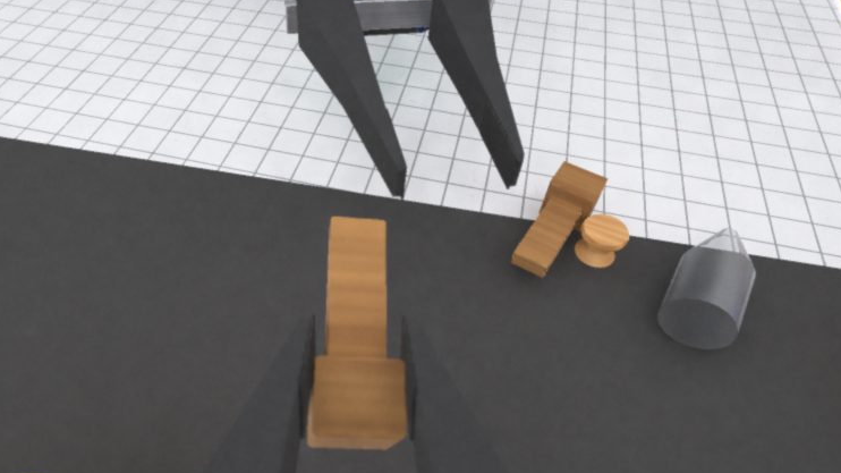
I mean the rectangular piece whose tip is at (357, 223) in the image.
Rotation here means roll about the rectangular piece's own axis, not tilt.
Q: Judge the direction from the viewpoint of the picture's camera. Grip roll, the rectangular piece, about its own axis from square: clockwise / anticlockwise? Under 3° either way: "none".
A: clockwise
